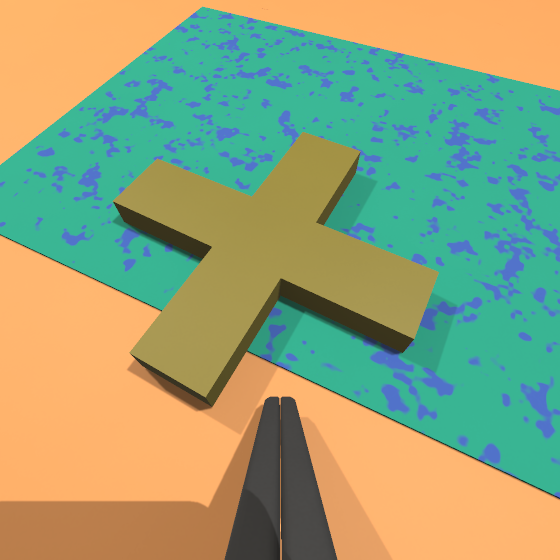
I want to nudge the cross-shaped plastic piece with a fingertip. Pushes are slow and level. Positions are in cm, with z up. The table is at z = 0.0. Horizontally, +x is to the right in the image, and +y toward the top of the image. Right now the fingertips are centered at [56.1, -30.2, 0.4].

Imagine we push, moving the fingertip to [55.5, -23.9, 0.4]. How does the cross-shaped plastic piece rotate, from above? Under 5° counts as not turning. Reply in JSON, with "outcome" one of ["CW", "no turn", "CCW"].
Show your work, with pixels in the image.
The push goes from [280, 404] to [265, 234].
In the image, it goes mostly up.
The center of mass is at [265, 244].
The push's line passes through the center of mass.
Pushing up, through the center of mass, slides it with almost no turn.
Answer: {"outcome": "no turn"}
